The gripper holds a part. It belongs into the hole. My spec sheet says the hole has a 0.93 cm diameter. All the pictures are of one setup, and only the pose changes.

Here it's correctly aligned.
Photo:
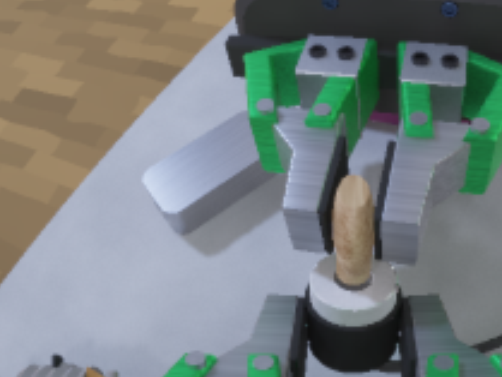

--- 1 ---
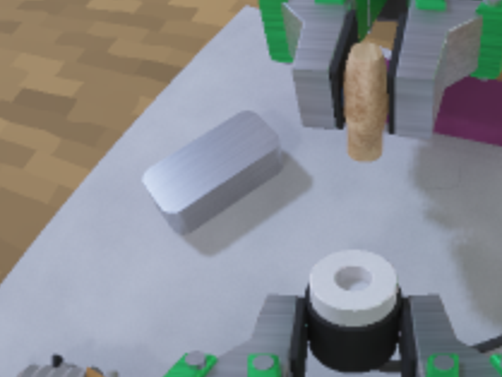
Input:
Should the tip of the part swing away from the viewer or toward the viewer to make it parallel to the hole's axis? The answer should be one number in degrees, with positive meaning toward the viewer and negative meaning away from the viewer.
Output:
-1
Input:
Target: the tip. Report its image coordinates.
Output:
(364,153)
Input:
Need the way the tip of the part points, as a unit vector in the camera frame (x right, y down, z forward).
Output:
[-0.01, 0.89, 0.46]

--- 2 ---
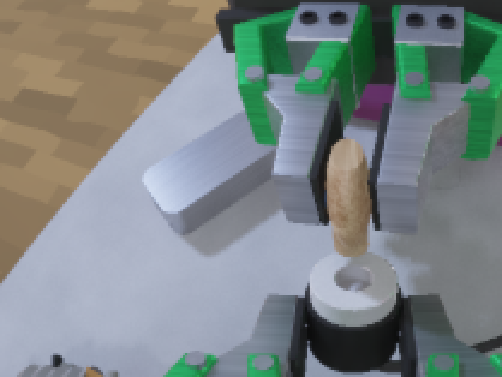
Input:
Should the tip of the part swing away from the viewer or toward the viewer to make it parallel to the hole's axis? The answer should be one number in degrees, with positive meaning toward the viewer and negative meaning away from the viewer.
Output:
0
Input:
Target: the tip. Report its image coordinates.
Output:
(351,246)
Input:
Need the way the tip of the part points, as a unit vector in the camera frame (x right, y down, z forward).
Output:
[0.03, 0.88, 0.48]

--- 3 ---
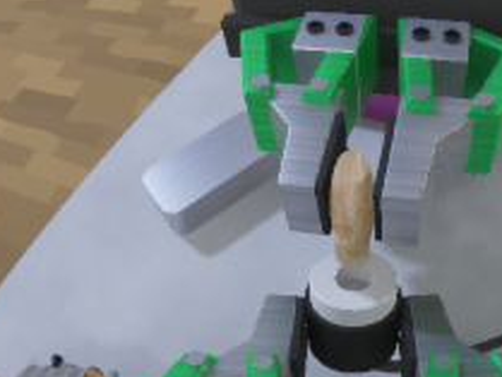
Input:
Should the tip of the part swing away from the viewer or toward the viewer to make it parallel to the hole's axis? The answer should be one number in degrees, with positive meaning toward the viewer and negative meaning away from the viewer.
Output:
0
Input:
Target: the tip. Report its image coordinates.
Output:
(352,256)
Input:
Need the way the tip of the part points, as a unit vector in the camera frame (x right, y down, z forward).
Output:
[0.00, 0.88, 0.47]

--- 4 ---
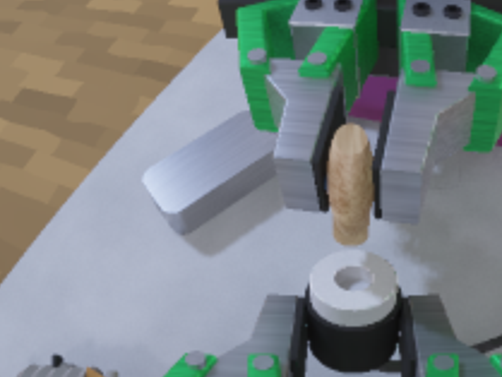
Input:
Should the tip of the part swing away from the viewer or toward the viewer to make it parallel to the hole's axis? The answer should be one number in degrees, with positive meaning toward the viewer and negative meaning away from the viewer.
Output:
0
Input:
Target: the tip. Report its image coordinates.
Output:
(350,235)
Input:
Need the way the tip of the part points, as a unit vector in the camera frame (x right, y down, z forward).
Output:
[0.00, 0.88, 0.47]

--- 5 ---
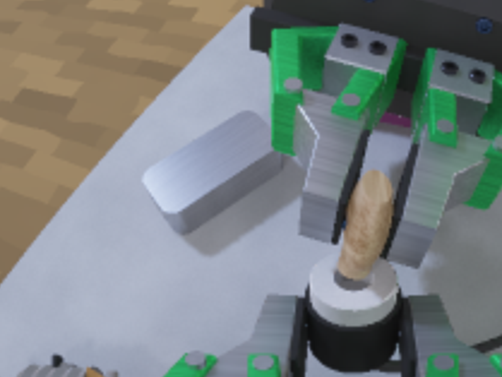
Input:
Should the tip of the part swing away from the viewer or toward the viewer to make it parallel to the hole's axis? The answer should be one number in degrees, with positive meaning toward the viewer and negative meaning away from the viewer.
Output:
0
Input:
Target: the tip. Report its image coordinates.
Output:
(353,268)
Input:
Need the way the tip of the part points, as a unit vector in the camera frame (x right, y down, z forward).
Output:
[-0.21, 0.86, 0.47]

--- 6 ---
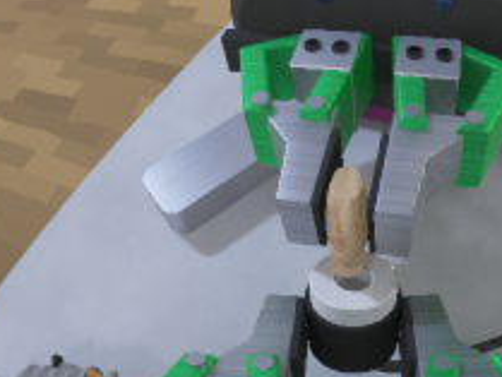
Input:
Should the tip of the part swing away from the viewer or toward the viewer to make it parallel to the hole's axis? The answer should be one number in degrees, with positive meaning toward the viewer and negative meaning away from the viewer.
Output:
0
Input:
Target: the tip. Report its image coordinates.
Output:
(347,266)
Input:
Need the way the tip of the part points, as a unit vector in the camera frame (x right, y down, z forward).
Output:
[0.00, 0.88, 0.47]

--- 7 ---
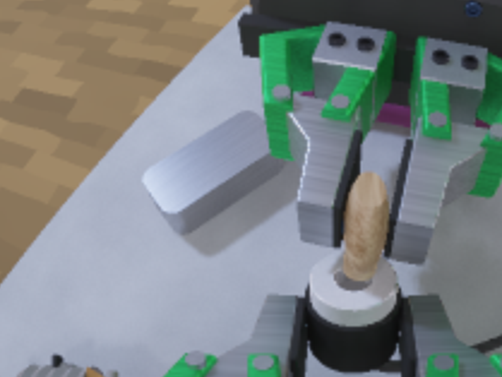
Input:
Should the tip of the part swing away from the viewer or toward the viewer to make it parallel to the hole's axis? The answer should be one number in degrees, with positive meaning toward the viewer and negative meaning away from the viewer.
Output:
3
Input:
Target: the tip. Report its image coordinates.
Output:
(359,269)
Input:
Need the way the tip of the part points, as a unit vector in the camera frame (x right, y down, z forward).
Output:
[-0.09, 0.85, 0.51]
